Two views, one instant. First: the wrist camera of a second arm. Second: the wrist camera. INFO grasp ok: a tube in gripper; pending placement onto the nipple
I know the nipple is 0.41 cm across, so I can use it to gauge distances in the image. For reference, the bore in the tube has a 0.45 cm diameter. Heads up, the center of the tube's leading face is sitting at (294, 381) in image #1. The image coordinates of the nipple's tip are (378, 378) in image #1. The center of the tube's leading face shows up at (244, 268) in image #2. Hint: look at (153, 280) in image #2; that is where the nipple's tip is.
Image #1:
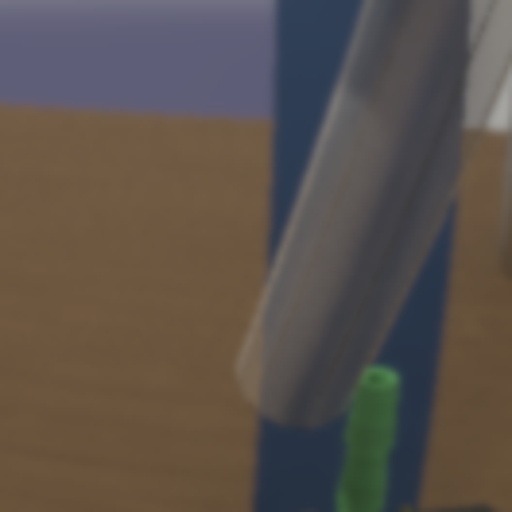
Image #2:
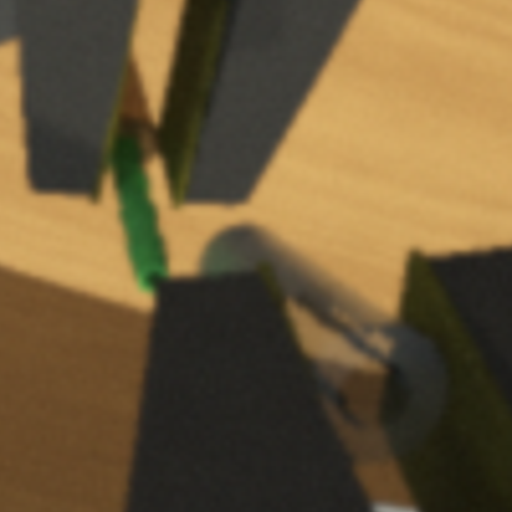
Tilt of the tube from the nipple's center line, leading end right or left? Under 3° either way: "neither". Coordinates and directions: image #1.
Left
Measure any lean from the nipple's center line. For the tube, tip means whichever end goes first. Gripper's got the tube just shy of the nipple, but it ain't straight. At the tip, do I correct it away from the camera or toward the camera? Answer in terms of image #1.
Toward
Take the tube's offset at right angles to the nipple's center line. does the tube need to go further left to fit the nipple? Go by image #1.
no
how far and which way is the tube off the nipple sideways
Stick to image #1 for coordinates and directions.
6.5 mm left
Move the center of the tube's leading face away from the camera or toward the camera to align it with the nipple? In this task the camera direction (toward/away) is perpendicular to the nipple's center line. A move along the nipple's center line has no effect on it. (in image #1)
Away
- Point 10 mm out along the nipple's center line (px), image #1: (391, 265)
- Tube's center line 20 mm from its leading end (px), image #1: (375, 195)
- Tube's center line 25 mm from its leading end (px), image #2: (294, 318)
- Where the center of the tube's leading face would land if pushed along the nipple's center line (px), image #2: (240, 256)
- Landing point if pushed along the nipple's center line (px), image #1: (292, 403)
